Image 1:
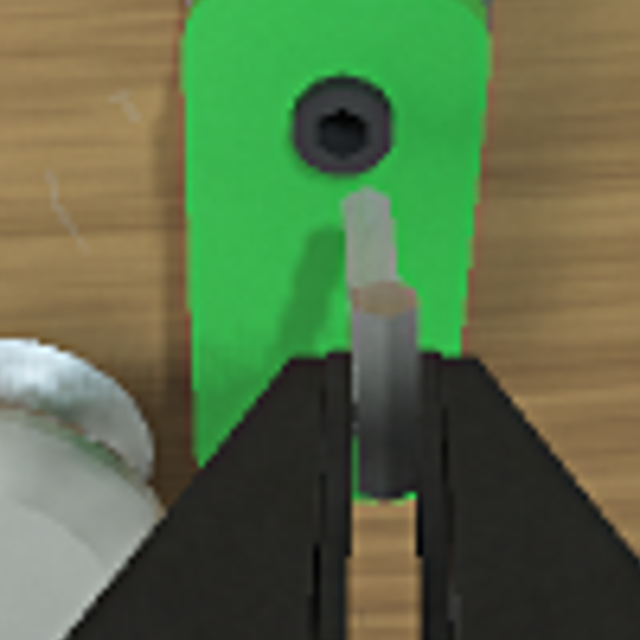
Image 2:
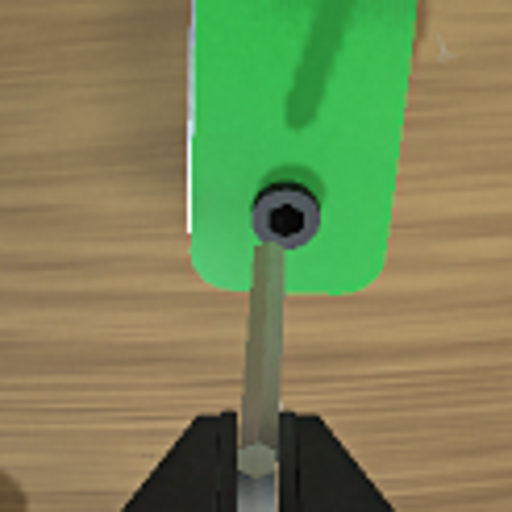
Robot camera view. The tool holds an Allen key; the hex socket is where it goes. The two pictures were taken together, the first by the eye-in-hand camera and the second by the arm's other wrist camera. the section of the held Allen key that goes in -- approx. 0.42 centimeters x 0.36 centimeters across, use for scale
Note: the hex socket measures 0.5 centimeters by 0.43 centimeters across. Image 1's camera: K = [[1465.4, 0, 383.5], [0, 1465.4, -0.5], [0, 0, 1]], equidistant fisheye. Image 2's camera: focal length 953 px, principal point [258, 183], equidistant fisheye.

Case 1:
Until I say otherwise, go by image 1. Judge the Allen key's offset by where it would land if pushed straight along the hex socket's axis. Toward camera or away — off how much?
1 mm away from the camera.

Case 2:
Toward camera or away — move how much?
1 mm toward the camera.

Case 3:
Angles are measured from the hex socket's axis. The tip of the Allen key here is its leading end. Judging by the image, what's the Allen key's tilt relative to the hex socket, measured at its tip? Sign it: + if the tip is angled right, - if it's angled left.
-2°

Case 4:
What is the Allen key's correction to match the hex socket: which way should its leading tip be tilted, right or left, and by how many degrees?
Right, 2 degrees
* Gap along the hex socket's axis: 9 mm
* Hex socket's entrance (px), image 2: [285, 220]
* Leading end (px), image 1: [366, 208]
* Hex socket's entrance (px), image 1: [342, 134]
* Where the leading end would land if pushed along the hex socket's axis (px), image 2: [269, 213]

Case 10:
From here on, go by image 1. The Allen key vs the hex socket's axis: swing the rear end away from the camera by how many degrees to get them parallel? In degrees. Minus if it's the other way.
8

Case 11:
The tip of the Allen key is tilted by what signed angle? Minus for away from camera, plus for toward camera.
-8°
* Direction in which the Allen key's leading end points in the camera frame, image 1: [-0.05, -0.34, 0.94]

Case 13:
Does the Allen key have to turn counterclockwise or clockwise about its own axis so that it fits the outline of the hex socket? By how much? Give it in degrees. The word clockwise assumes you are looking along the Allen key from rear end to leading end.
Can't tell exactly from this view: somewhere between 31 deg clockwise and 2 deg counterclockwise. A closer look or another angle would help.
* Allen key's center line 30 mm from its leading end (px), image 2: [257, 462]
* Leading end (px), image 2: [269, 253]
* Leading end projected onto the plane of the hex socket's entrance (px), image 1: [367, 144]

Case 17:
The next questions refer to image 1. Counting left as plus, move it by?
2 mm

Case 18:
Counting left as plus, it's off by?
-2 mm
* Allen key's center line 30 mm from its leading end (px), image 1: [384, 440]
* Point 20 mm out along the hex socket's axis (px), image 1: [335, 286]

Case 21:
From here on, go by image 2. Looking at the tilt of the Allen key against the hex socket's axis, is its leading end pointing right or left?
Right

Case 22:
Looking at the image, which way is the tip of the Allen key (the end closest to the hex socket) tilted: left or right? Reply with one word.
right

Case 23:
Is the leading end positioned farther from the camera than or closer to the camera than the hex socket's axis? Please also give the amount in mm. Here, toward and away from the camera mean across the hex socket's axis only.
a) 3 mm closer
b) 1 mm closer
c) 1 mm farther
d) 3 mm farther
b
